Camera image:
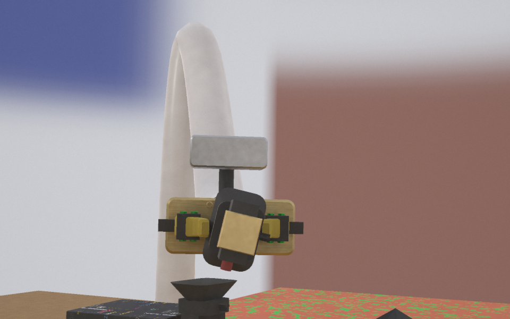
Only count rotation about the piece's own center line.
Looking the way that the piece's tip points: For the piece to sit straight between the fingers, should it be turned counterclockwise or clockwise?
clockwise
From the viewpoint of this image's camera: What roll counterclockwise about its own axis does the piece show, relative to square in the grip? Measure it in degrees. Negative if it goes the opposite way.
-12
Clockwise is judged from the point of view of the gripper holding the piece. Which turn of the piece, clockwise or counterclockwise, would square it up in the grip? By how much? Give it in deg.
clockwise, 12°
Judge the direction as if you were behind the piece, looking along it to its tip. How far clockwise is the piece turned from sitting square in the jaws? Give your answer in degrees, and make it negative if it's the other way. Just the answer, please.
-12
